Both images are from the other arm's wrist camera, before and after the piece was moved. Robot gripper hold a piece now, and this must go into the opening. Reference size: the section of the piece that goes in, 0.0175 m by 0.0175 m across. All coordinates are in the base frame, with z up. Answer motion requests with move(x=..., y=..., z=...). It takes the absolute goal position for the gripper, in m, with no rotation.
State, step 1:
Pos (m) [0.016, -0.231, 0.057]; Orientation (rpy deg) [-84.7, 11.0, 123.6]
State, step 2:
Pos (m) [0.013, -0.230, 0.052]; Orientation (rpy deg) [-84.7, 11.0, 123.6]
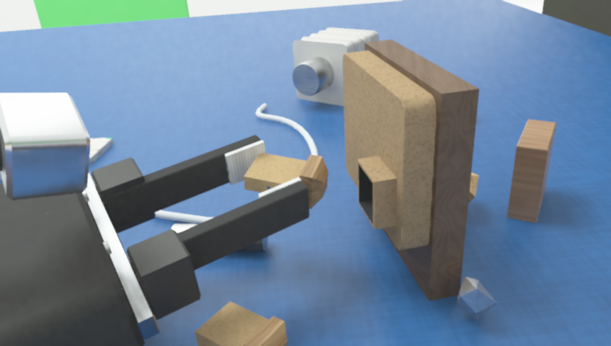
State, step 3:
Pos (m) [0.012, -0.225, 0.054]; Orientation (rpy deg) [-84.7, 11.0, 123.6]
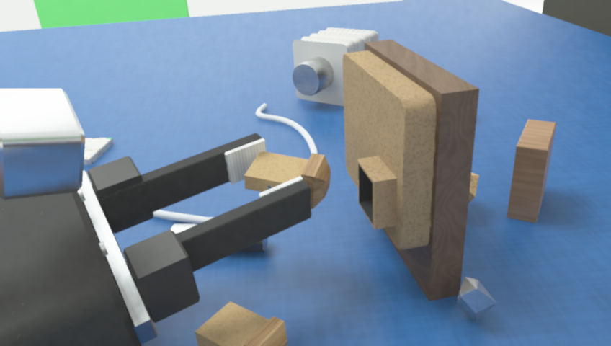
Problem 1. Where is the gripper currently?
[0.012, -0.225, 0.054]
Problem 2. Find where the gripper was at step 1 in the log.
[0.016, -0.231, 0.057]
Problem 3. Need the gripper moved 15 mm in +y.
move(x=0.012, y=-0.210, z=0.054)
